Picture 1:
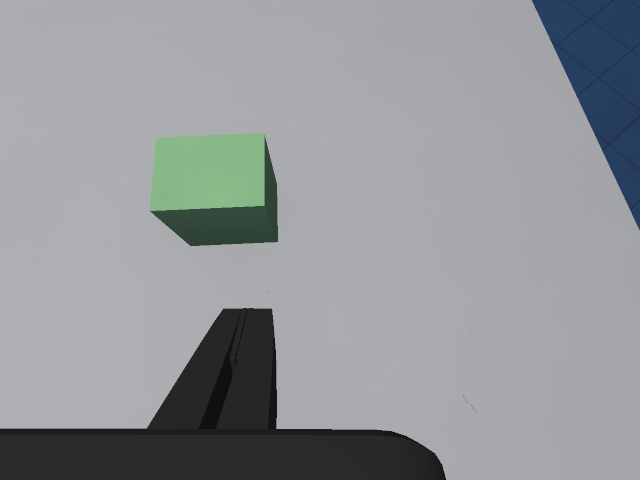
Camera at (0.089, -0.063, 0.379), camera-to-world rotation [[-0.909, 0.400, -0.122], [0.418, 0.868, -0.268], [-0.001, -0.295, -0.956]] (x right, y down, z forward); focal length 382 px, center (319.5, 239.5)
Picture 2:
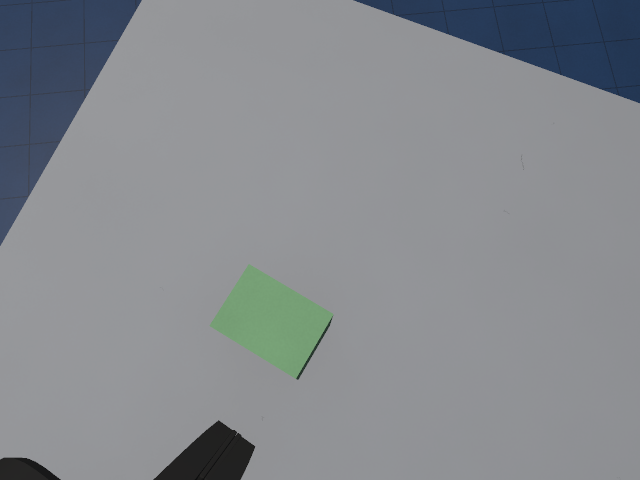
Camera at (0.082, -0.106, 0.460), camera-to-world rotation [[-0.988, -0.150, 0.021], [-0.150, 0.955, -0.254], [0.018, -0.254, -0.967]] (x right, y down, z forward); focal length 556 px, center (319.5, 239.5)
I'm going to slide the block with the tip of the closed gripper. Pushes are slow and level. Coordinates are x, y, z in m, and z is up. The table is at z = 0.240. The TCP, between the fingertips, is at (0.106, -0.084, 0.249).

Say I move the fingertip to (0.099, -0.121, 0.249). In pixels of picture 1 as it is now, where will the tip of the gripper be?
(230, 217)

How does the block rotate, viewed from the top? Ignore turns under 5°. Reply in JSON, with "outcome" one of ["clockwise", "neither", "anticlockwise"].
{"outcome": "neither"}
